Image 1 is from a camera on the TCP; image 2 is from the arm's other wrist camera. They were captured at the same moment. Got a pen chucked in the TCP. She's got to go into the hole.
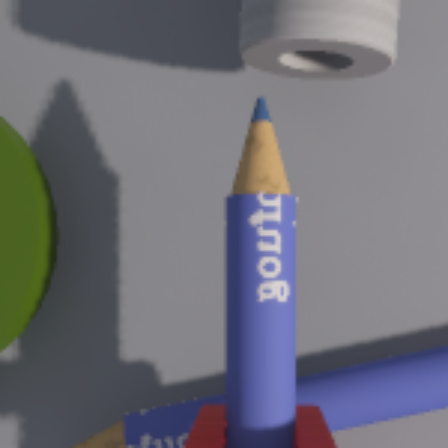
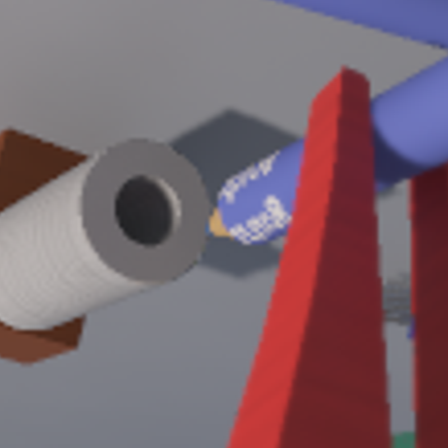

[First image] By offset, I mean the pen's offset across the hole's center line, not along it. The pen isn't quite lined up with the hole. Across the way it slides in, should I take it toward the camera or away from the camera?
away

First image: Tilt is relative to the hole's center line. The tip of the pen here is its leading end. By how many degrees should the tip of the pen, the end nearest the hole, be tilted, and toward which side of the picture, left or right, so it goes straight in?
3° to the right

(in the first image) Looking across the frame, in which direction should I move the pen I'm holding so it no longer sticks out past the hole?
To the right.
